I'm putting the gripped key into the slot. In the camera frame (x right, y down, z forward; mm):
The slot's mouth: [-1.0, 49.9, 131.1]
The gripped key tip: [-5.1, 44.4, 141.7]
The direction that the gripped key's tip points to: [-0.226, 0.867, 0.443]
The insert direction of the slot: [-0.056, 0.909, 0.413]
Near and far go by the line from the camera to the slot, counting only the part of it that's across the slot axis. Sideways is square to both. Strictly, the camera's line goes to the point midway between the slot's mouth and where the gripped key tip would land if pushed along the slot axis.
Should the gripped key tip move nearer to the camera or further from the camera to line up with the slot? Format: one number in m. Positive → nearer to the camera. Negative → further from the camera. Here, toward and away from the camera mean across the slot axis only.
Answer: 0.0118

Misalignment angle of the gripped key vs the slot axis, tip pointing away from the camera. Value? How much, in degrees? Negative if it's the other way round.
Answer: 2

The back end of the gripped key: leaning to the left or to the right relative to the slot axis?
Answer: right

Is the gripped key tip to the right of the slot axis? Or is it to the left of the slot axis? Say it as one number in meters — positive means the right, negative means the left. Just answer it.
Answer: -0.0044
